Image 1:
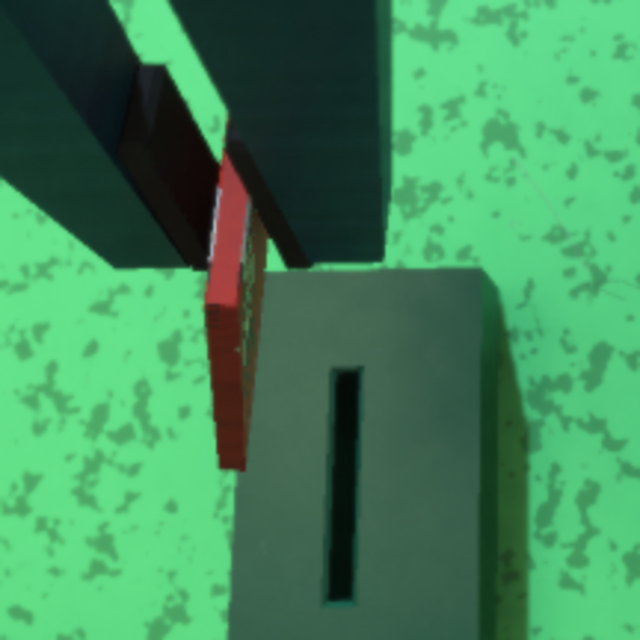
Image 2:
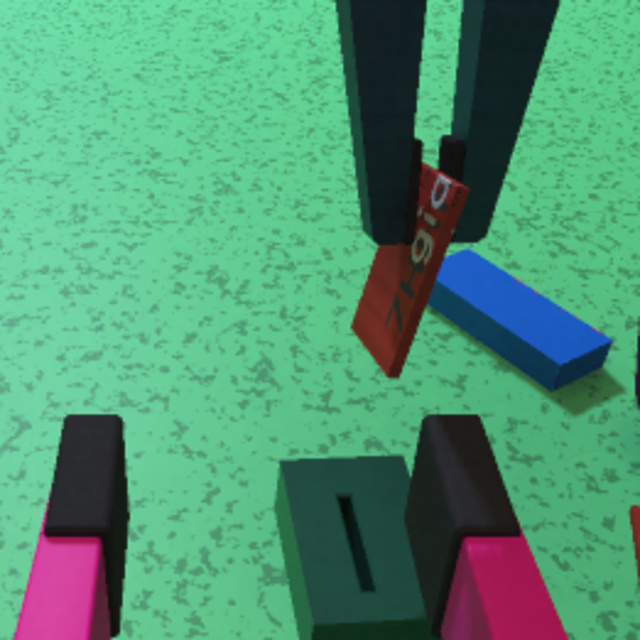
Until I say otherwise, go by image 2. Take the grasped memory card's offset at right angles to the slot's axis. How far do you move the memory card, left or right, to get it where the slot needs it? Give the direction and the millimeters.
3.5 mm right

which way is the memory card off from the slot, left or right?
left

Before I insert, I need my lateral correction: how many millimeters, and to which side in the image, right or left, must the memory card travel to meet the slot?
3.5 mm, right

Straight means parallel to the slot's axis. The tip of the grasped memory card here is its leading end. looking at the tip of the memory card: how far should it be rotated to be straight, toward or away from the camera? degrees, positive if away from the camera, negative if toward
+20°

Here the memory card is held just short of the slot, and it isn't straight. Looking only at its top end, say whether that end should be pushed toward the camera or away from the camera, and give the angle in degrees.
Toward the camera, 20°

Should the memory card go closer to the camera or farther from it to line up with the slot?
Closer

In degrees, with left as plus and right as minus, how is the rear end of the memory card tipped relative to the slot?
-9°
